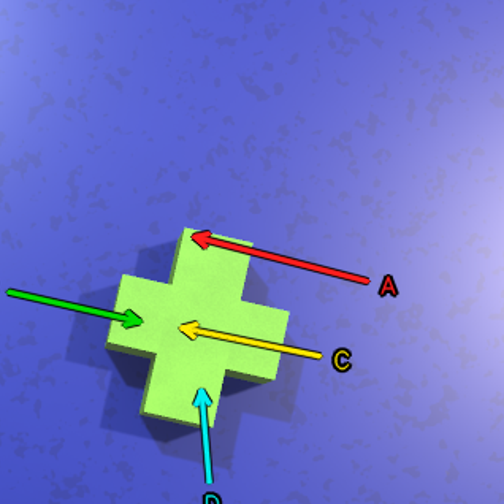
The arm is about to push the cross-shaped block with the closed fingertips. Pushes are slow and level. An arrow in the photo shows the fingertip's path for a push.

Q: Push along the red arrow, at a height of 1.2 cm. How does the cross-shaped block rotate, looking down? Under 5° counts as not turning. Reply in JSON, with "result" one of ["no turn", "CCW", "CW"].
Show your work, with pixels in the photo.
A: The push goes from [367, 281] to [194, 236].
In the photo, it goes mostly left.
The center of mass is at [194, 330].
The push's line passes above the center of mass.
Pushing left, above the center of mass, turns it counterclockwise.
Answer: {"result": "CCW"}
